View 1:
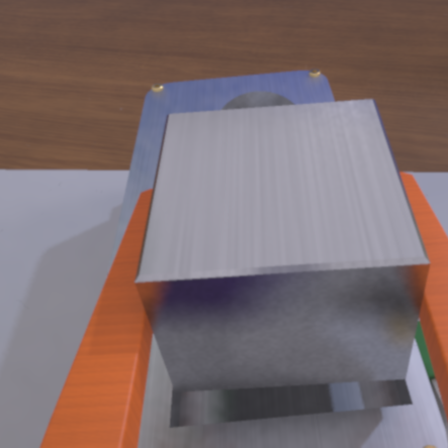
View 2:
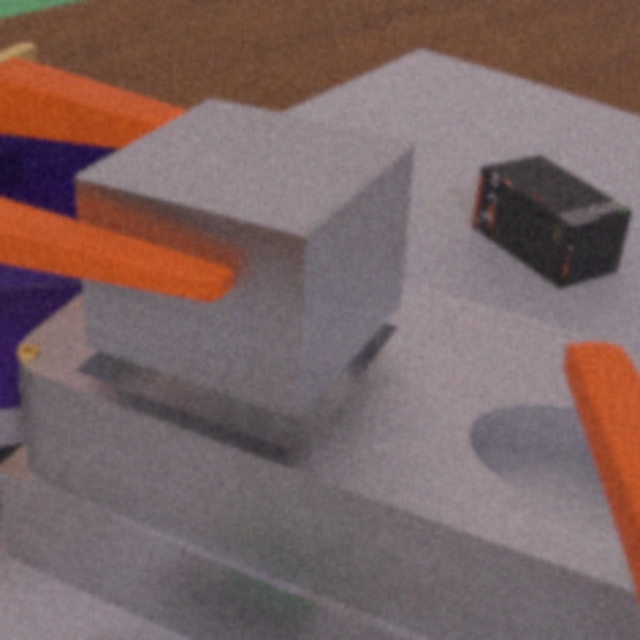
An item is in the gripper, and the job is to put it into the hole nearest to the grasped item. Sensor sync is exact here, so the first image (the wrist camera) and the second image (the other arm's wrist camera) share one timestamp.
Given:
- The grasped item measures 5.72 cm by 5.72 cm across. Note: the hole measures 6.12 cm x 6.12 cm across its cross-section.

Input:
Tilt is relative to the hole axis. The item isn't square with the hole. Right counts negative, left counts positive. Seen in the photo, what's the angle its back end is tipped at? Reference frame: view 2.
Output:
2°
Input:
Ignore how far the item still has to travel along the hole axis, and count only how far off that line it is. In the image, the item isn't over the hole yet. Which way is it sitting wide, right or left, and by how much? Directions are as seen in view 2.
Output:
Right, 1 mm
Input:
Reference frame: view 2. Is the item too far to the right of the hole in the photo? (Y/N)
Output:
Y
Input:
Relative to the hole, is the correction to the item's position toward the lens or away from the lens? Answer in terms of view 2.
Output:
Away from the lens
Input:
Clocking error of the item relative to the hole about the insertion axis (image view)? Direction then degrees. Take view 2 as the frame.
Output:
CW 2 deg
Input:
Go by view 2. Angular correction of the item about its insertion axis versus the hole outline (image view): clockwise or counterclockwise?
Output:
counterclockwise
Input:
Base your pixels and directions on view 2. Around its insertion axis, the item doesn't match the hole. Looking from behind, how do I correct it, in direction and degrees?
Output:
Counter-clockwise by 2°
